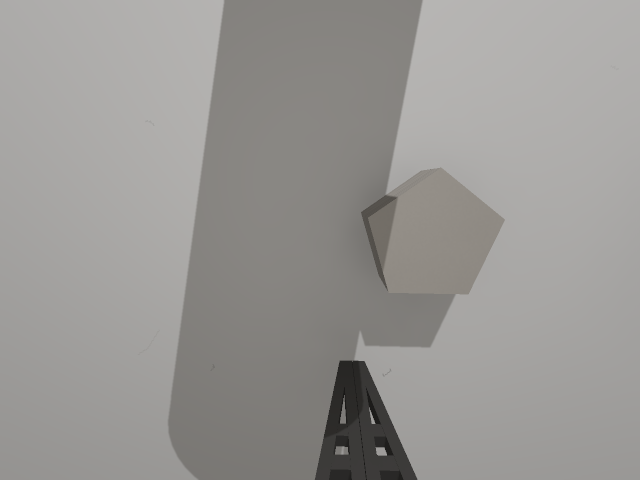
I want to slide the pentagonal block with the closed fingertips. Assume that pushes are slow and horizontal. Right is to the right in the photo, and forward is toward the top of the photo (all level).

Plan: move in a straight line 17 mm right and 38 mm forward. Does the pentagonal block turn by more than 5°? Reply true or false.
false

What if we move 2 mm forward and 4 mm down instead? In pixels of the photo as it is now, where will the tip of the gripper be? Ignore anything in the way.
[351, 353]

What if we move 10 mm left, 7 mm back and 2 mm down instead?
[324, 378]
